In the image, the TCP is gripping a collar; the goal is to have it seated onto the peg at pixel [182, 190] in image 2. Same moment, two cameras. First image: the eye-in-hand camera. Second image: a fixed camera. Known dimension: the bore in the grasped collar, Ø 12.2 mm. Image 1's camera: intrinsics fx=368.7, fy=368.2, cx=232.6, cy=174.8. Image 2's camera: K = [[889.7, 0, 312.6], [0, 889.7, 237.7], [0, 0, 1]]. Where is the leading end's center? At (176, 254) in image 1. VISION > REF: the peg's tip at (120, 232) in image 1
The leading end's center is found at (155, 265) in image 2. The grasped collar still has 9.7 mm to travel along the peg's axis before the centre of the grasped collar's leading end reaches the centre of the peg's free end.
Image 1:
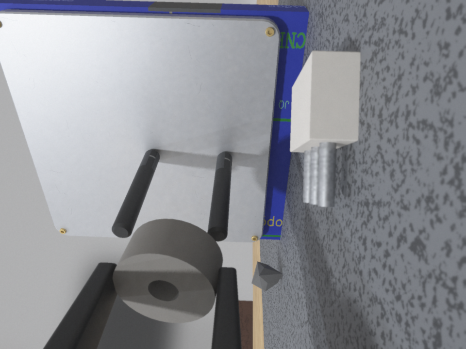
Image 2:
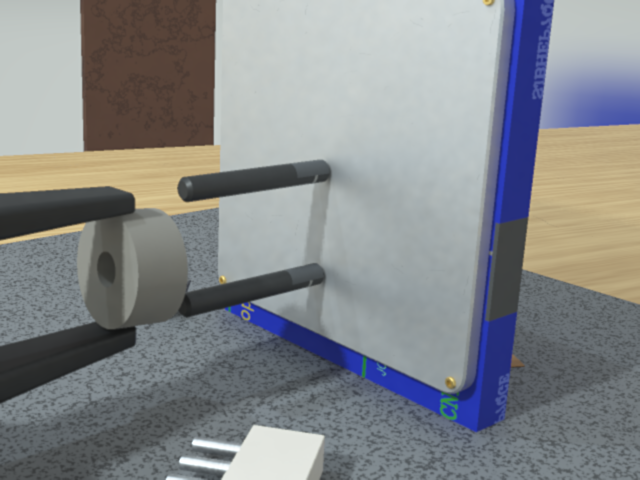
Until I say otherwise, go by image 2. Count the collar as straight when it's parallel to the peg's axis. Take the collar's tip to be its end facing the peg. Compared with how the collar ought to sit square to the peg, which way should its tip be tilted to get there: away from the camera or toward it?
Toward it
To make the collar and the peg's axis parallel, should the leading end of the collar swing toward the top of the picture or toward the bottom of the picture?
Up
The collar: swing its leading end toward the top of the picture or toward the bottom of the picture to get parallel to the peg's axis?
Up
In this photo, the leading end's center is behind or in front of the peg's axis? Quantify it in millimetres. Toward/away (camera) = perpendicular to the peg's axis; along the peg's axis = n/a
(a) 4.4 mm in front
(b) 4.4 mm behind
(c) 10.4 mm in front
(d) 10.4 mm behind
d
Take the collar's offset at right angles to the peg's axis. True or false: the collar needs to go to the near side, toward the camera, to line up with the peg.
True
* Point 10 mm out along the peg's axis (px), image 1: (114, 248)
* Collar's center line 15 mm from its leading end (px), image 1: (166, 282)
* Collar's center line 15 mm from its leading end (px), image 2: (117, 268)
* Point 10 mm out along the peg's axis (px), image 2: (157, 193)
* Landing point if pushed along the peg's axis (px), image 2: (178, 260)
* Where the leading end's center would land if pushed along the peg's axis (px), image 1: (179, 238)
